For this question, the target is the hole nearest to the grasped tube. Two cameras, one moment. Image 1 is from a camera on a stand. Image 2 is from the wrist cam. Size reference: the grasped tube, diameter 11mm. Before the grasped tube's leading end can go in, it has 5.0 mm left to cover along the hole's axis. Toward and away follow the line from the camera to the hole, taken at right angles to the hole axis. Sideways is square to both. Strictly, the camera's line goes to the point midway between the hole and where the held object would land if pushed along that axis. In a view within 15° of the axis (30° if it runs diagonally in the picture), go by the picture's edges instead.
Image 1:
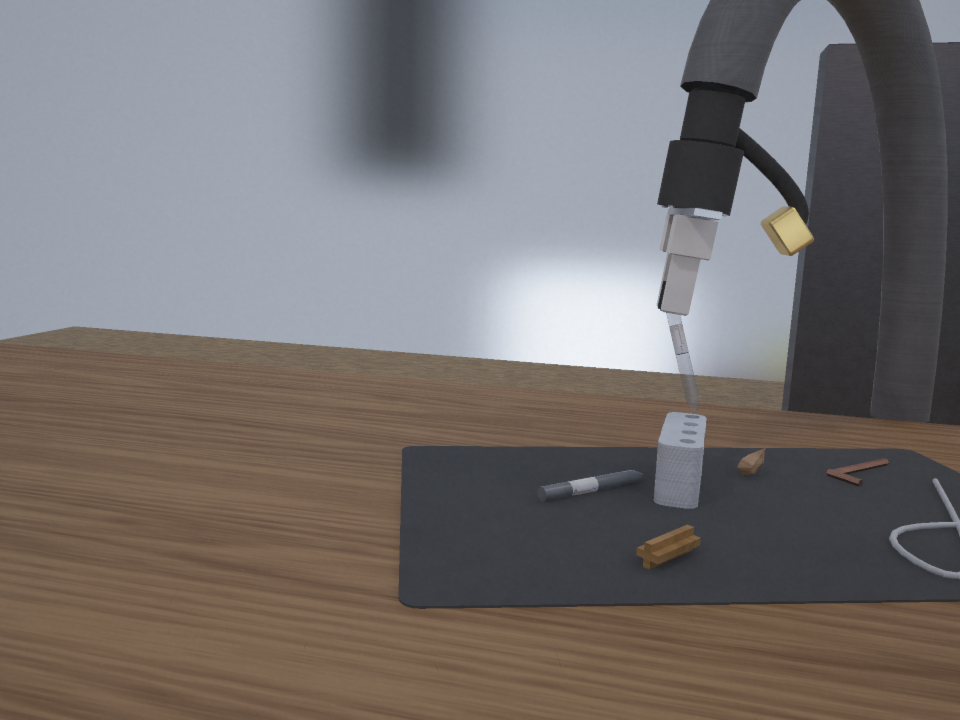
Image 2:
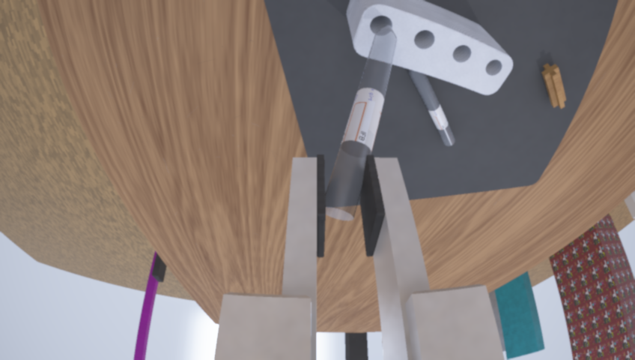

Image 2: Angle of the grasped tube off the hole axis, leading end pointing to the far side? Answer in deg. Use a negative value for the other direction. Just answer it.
-4

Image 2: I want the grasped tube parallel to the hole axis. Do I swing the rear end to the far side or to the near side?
near side

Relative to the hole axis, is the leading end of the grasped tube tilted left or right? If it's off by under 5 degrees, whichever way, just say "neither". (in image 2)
right

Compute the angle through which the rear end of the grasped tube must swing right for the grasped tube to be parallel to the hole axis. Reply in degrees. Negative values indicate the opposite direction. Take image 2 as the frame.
22
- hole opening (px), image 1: (692, 416)
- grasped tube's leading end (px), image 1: (695, 411)
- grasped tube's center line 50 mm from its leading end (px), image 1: (681, 352)
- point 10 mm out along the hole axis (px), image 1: (693, 404)
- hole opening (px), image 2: (381, 25)
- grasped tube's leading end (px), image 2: (388, 27)
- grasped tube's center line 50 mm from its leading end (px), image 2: (369, 99)
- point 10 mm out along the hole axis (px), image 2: (384, 33)
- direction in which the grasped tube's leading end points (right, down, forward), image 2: [0.29, -0.88, 0.37]
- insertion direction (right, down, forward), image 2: [0.00, -0.79, 0.61]
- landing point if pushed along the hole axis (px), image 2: (386, 23)
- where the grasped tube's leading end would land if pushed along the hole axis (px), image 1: (694, 417)
